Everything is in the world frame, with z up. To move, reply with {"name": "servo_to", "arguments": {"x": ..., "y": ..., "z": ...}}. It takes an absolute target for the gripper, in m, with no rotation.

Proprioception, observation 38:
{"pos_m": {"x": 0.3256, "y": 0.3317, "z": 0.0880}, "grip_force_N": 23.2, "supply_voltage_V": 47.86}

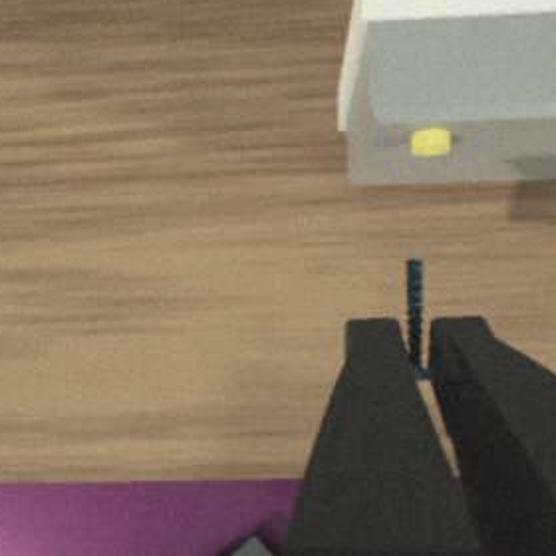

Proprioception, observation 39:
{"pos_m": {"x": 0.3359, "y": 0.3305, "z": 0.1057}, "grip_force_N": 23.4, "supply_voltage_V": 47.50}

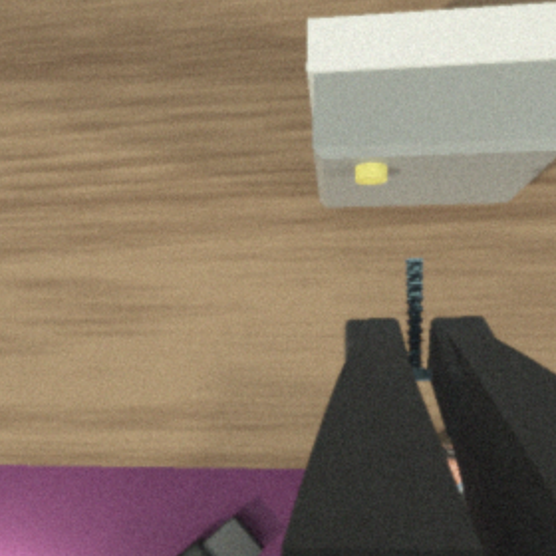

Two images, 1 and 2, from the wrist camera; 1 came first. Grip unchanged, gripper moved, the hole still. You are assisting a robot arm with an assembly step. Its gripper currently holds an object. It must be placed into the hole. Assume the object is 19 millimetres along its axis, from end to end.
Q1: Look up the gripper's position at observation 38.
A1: {"x": 0.3256, "y": 0.3317, "z": 0.0880}
